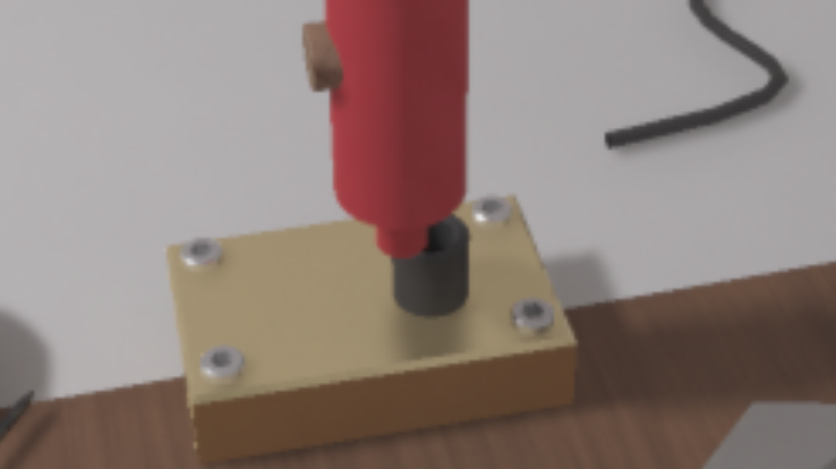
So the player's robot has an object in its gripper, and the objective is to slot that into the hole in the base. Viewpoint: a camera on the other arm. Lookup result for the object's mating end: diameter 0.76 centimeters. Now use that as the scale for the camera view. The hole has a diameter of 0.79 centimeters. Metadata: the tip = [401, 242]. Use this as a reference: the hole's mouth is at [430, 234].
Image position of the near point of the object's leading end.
[401, 259]
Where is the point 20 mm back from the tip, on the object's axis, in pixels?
[399, 134]
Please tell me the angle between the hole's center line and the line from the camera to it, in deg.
49.5
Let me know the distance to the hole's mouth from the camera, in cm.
28.1 cm
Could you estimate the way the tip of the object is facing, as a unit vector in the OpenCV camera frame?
[0.03, 0.78, 0.63]
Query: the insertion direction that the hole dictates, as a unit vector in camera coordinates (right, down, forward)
[0.03, 0.78, 0.63]
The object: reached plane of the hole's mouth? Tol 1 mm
no
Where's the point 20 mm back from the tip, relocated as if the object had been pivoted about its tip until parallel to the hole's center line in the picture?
[399, 134]
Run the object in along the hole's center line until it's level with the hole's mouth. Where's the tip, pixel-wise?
[402, 270]
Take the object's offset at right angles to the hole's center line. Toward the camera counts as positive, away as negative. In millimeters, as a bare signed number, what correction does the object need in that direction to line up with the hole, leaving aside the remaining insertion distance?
-8.2
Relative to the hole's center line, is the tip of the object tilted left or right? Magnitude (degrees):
0.0°
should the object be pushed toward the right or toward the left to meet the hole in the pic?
toward the right
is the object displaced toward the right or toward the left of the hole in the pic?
toward the left
